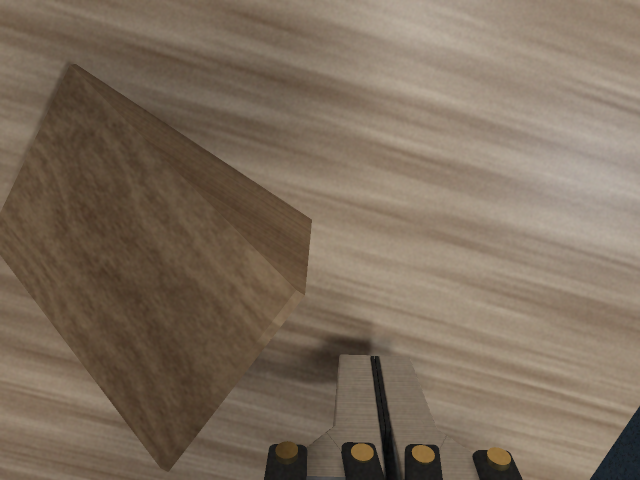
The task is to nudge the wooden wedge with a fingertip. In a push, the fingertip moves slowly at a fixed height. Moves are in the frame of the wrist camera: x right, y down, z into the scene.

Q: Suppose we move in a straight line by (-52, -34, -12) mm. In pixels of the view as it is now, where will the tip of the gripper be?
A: (173, 274)

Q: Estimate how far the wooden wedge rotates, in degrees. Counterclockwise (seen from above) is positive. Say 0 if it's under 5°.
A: 0

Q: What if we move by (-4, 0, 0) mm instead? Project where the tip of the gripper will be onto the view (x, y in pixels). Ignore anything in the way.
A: (358, 390)

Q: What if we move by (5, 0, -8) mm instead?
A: (393, 399)

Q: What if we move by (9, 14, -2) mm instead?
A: (406, 441)
